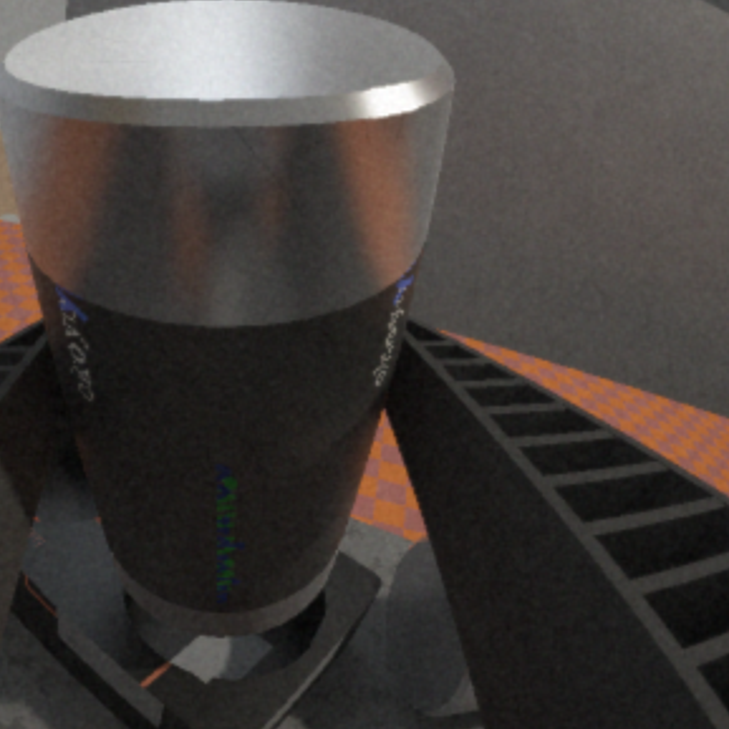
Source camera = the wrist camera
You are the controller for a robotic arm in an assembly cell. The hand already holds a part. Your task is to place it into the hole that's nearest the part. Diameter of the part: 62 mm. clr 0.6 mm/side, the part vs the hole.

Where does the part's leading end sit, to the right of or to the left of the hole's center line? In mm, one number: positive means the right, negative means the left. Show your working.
Leading end at (223, 535), hole at (226, 589)
Gap along the axis ≈ 25.5 mm
Pushed straight in, it lands at (210, 588)
Its miss has a component of 15.6 px to the left
Scale that way ≈ 3.28 px/mm
Offset = 15.6 / 3.28 = 4.8 mm
Answer: -4.8
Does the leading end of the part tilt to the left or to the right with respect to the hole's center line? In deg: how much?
Right, 6°
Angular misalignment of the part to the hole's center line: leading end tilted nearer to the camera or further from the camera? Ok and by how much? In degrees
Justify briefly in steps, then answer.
Leading end at (223, 535)
50 mm back along its center line: (224, 418)
If it were straight, that would be at (258, 387)
The difference has a component of 31.3 px nearer to the camera
At about 2.63 px/mm, that's 31.3 / 2.63 = 11.9 mm
Its upper end leans asin(11.9 / 50) = 14° that way, so its leading end points further from the camera
Answer: Further, 14°
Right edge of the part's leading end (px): (327, 553)
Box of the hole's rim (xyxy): [123, 516, 325, 678]
